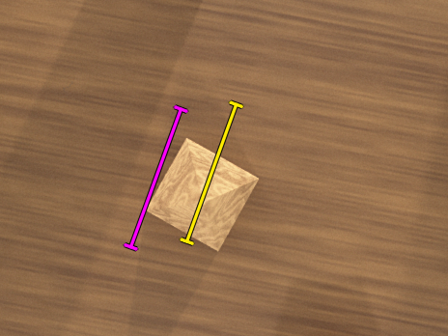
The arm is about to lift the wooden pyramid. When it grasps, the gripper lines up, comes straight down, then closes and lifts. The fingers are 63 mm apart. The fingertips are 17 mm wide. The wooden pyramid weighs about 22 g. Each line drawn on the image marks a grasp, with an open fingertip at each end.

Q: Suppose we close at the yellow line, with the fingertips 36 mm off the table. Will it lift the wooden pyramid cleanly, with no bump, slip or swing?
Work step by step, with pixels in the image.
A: Open fingertips: [186, 241] and [236, 104]
Way in: clear.
The fingers overlap it by 20 mm from their tips.
Width at the pads: 16 mm
Once gripped, the pads press on it about 20° from head-on.
Weight: about 22 g
Center of mass: [202, 196], 0 mm horizontally from the middle of where it's gripped
The pads can hold that.
Answer: Yes
